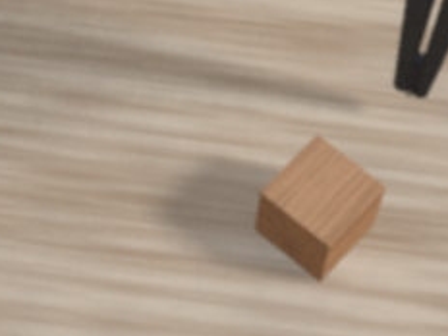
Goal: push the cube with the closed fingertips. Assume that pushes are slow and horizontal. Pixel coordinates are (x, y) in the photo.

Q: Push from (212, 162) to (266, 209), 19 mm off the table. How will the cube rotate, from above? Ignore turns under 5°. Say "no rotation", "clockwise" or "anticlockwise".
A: anticlockwise
